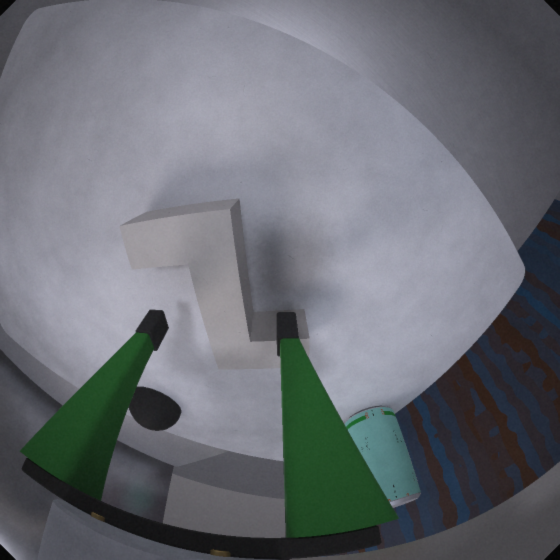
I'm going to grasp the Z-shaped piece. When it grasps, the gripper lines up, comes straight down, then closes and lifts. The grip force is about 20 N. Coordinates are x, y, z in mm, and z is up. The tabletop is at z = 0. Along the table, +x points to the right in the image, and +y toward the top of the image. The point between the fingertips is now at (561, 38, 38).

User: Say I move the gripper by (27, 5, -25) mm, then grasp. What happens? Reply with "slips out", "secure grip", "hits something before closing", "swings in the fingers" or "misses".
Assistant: hits something before closing

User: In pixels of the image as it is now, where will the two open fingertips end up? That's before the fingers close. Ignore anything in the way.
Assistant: (218, 288) and (320, 288)
